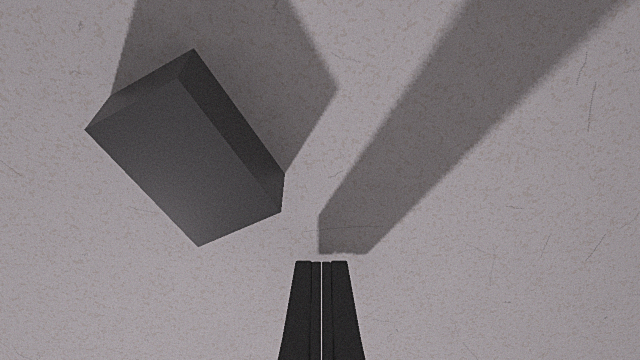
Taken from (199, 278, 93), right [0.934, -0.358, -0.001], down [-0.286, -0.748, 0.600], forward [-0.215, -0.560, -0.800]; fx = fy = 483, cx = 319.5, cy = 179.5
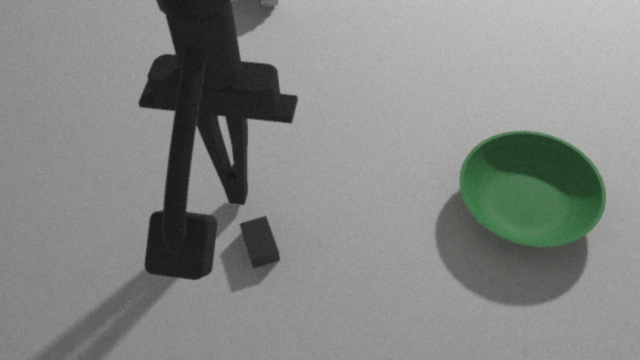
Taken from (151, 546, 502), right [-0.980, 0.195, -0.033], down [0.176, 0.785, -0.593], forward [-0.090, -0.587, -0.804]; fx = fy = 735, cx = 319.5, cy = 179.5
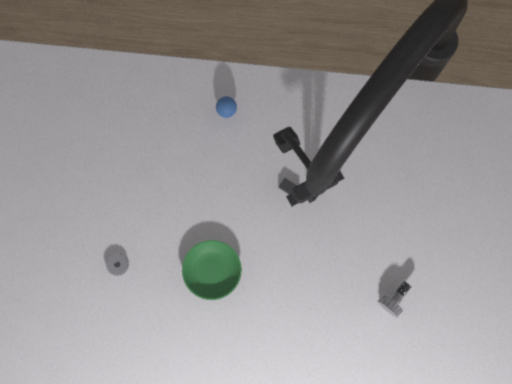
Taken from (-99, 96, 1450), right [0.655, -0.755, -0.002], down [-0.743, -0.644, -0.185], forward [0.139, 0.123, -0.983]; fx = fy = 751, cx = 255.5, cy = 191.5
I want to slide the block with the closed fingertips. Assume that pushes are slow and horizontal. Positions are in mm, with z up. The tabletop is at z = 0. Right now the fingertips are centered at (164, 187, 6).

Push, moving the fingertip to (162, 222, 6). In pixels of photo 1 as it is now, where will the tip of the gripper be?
(255, 182)

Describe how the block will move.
It slides, and turns counterclockwise by about 10° (seen from above).

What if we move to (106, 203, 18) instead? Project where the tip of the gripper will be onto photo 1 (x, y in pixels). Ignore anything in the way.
(80, 330)

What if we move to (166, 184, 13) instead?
(330, 302)

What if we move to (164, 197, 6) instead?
(306, 252)

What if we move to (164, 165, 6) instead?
(345, 326)
